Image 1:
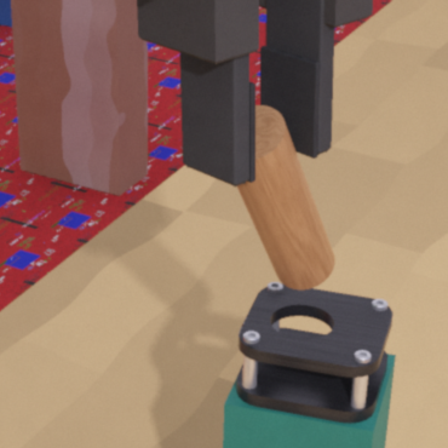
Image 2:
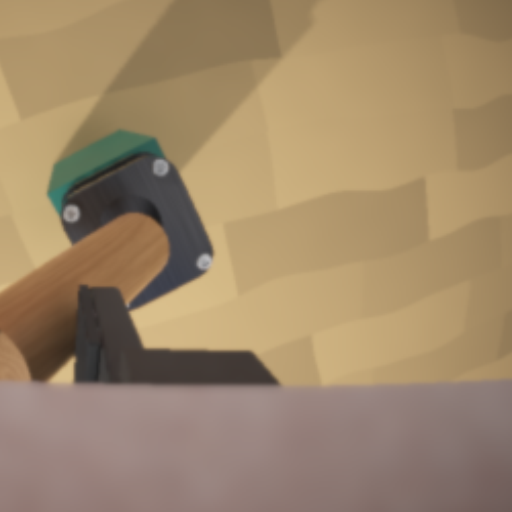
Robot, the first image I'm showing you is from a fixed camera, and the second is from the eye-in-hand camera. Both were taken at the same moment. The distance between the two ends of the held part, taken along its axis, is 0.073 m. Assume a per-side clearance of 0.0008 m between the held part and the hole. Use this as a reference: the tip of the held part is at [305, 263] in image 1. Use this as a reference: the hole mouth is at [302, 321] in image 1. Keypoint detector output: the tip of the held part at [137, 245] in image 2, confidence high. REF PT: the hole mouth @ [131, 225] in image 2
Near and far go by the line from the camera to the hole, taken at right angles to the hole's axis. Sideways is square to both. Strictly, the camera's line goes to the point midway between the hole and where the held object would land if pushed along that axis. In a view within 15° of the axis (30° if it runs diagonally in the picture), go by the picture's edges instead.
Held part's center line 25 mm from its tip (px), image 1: [288, 223]
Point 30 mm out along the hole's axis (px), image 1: [307, 247]
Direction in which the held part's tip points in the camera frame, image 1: [0.27, 0.52, 0.81]
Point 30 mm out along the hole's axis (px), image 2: [144, 248]
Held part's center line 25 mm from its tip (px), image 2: [100, 274]
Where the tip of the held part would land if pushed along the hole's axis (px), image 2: [127, 227]
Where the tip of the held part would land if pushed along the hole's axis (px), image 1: [300, 323]

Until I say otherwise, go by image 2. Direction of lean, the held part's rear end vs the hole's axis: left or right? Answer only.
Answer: Left

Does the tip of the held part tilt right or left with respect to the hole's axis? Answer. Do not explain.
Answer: Right
